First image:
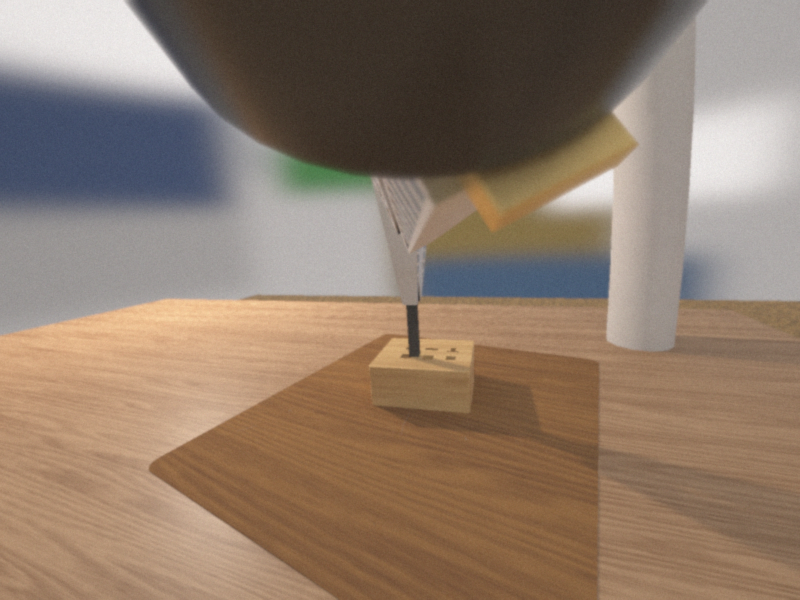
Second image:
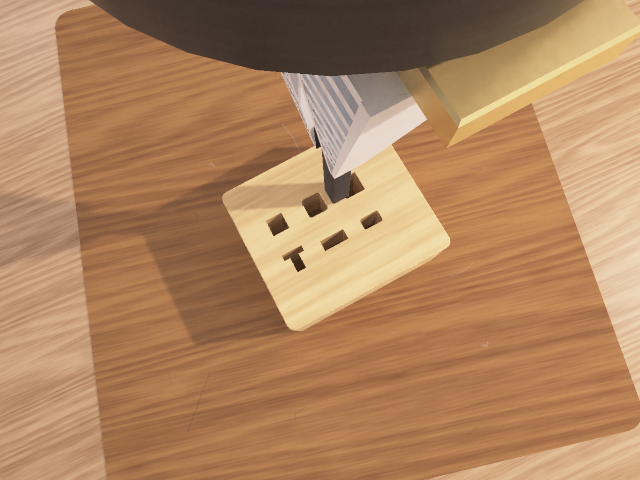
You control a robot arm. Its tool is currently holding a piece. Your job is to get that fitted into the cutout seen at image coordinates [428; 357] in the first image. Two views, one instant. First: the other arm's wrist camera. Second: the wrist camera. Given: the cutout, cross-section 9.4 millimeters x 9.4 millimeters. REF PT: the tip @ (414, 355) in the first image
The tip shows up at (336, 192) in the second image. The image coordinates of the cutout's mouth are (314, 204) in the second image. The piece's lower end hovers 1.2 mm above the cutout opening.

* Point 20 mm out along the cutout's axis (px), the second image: (312, 191)
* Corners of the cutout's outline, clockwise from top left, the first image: (423, 354), (434, 355), (432, 359), (421, 358)
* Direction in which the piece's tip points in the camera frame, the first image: [0.06, 0.98, 0.21]
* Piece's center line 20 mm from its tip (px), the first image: (413, 333)
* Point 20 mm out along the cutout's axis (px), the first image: (427, 335)
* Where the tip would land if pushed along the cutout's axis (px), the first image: (414, 356)
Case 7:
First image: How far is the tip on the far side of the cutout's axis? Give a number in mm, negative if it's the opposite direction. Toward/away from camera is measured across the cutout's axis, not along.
2.6
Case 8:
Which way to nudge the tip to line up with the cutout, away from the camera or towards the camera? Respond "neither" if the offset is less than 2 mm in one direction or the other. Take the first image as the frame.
Towards
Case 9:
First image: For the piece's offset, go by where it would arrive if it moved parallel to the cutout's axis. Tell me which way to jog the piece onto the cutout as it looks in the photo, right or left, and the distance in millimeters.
Right, 11.5 millimeters
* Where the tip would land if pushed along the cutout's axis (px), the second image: (336, 193)
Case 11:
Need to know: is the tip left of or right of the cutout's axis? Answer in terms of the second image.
Right
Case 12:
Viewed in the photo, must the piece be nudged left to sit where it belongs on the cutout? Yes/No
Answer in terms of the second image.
Yes
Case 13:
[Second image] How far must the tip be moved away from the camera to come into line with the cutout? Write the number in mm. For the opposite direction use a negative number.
-4.8
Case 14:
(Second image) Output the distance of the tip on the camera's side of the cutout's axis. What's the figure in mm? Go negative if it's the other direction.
-4.8
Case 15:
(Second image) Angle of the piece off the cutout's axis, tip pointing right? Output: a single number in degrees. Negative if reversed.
0
